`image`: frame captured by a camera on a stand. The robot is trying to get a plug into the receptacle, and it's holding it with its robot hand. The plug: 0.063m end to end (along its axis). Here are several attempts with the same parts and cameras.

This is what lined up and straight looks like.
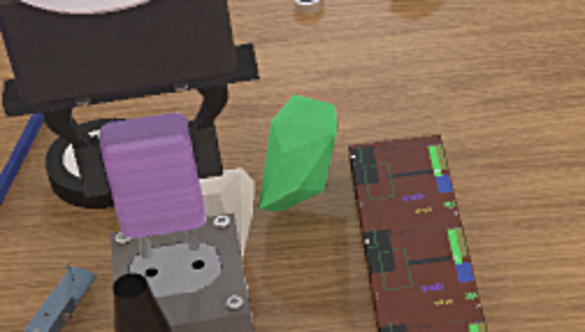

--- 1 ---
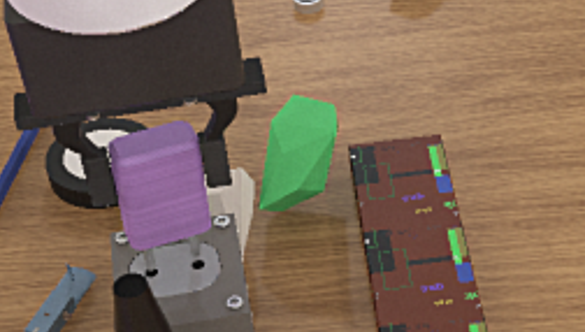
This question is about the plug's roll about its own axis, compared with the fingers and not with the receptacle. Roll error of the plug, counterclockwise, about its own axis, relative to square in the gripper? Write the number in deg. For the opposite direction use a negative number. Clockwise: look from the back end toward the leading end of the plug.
13
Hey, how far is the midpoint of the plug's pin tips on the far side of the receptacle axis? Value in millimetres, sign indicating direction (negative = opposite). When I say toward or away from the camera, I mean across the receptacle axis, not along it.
3.3
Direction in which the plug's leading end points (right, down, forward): [0.01, 0.70, 0.72]

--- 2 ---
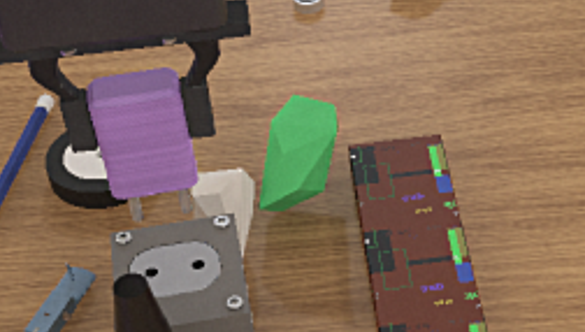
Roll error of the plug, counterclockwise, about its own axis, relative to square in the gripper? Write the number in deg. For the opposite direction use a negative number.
3
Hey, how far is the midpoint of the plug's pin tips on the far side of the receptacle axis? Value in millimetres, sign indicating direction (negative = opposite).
-0.2
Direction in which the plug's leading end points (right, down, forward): [0.05, 0.70, 0.72]

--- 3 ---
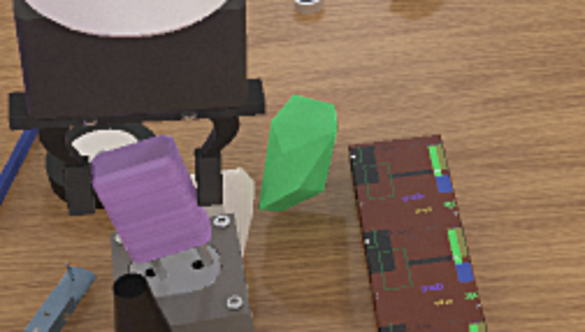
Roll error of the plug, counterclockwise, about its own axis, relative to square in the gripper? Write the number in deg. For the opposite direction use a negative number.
0
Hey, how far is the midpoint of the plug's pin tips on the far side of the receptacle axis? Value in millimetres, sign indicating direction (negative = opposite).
-5.5
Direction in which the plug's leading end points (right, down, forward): [0.21, 0.65, 0.73]

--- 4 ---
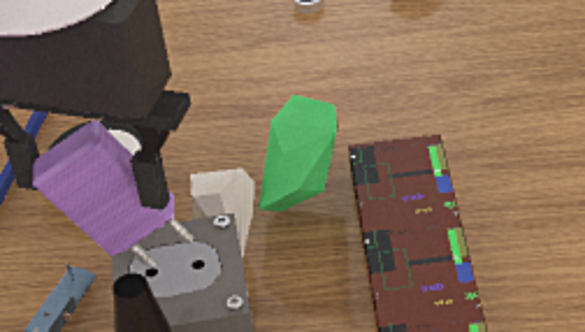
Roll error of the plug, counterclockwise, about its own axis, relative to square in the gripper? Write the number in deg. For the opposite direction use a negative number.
28
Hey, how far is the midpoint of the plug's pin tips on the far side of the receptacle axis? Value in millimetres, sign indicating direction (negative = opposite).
0.2
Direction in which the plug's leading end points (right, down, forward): [0.54, 0.59, 0.61]
